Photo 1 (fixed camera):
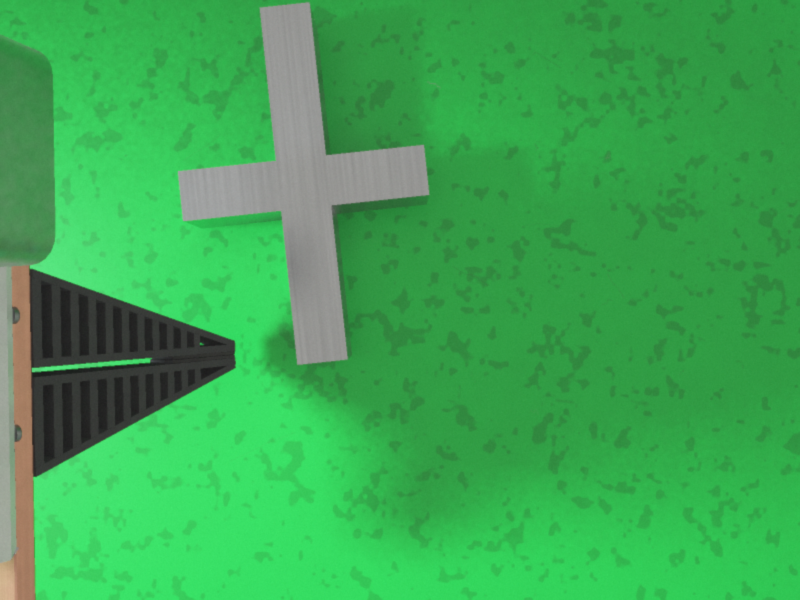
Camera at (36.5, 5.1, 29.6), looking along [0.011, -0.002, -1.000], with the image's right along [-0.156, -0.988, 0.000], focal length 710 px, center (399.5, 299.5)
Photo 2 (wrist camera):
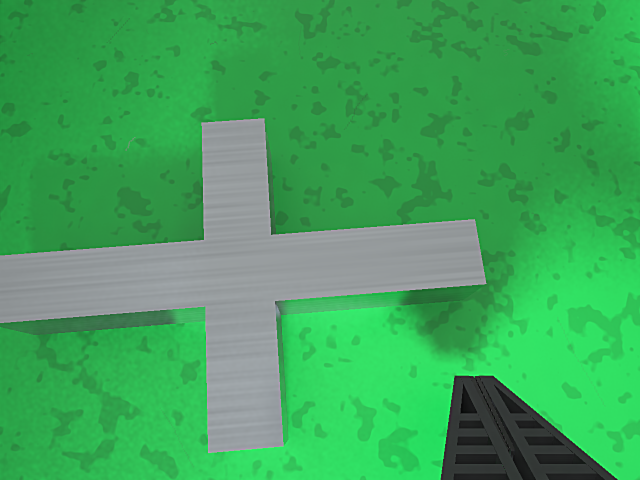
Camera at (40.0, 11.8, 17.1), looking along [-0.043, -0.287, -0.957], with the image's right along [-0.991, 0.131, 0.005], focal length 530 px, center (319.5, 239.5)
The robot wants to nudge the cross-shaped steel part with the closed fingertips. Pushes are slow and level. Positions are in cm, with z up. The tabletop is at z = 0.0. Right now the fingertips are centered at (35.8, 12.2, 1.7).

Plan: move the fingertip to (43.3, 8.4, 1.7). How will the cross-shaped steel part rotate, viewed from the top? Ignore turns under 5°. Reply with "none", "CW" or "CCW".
CW

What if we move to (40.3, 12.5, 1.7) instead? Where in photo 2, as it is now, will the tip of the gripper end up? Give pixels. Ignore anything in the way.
(309, 430)

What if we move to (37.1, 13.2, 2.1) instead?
(433, 440)

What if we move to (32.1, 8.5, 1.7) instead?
(565, 254)

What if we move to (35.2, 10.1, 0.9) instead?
(468, 323)

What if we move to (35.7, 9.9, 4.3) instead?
(484, 298)
